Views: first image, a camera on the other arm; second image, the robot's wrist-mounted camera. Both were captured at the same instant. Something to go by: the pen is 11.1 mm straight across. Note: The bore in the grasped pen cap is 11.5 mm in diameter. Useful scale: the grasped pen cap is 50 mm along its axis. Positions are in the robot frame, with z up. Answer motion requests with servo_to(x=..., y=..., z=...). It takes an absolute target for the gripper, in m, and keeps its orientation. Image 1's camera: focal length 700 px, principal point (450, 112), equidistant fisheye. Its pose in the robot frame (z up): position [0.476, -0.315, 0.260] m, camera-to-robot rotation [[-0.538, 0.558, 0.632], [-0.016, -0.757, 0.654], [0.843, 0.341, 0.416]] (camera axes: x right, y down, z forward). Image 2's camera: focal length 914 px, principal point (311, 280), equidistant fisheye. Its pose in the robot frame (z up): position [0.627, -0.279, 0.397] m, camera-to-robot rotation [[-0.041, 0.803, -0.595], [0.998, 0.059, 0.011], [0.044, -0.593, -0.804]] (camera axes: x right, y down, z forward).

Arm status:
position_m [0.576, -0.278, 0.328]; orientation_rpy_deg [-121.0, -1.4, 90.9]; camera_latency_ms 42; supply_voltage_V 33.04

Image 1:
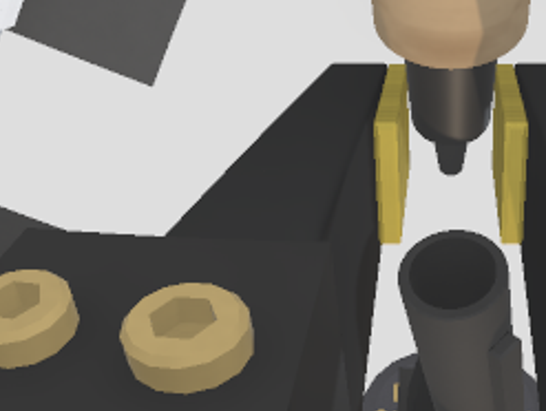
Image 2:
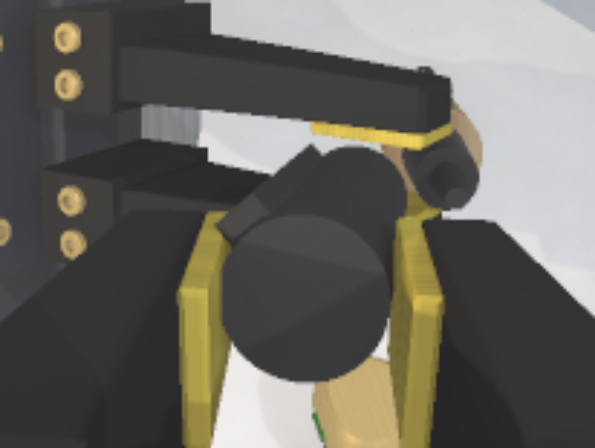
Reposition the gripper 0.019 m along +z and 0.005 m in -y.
servo_to(x=0.576, y=-0.283, z=0.347)
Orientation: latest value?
[-121.0, -1.4, 90.9]
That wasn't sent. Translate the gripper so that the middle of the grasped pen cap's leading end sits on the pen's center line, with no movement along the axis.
servo_to(x=0.576, y=-0.263, z=0.328)
